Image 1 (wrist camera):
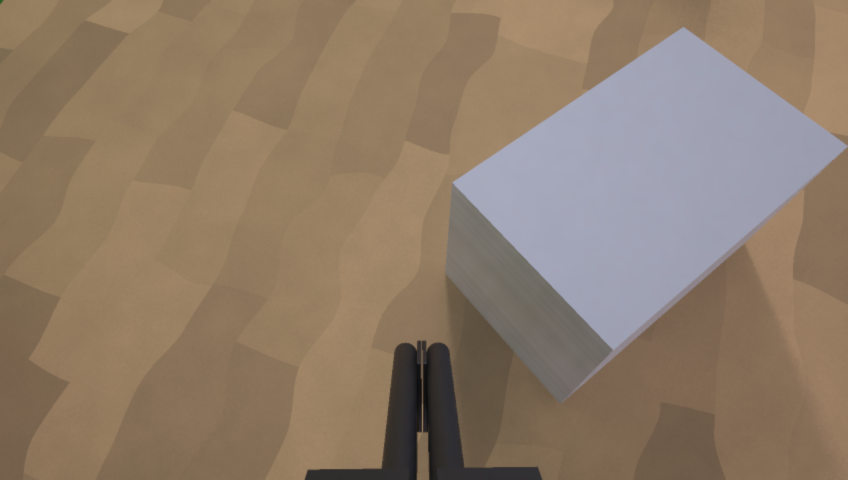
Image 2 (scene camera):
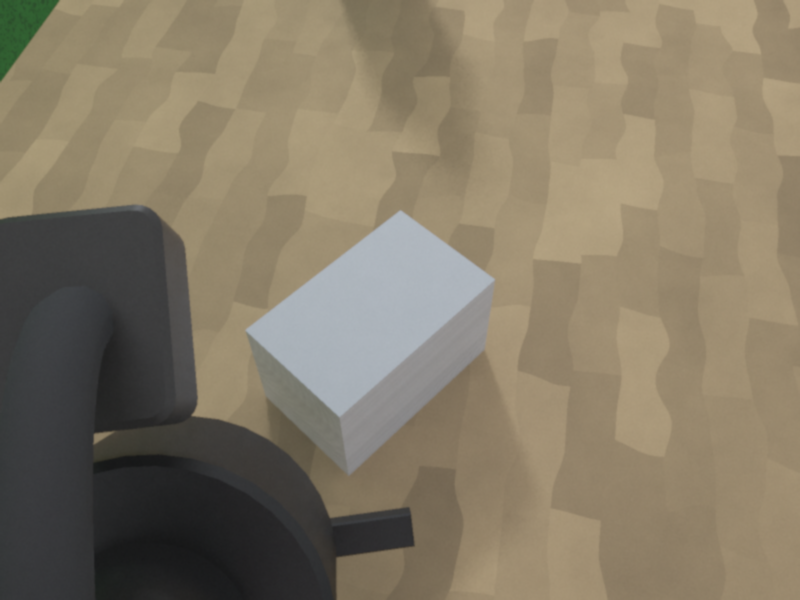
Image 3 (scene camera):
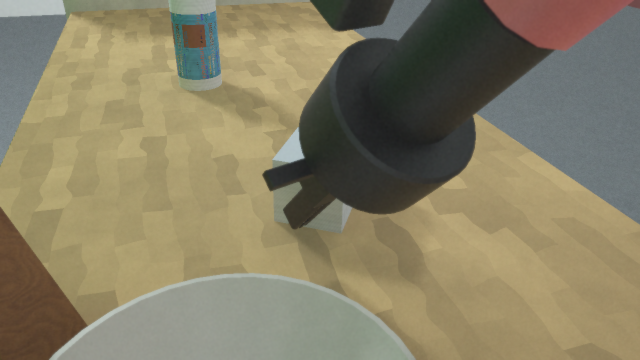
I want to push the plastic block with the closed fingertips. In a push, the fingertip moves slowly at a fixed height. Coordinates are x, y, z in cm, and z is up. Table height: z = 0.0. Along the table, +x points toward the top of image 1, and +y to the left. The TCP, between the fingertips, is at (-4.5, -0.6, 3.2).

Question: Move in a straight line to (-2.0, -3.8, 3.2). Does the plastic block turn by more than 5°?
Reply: No
